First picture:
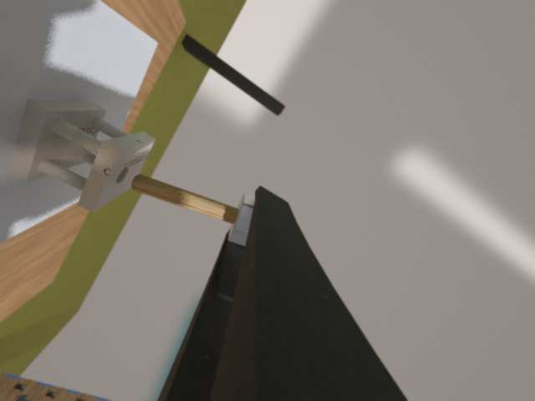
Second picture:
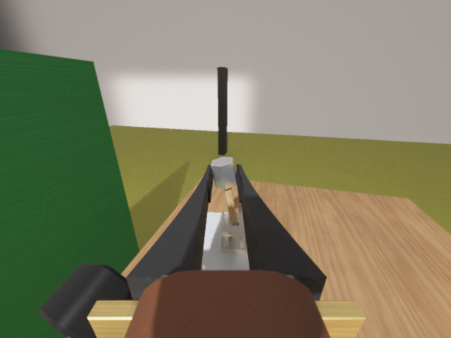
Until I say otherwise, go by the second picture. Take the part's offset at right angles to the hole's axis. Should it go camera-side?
No.
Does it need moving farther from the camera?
Yes.
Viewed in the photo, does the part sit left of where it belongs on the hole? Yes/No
Yes
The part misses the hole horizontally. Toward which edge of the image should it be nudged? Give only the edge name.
right
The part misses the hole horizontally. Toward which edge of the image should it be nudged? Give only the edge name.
right
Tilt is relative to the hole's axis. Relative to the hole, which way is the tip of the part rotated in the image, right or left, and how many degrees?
Right, 11 degrees
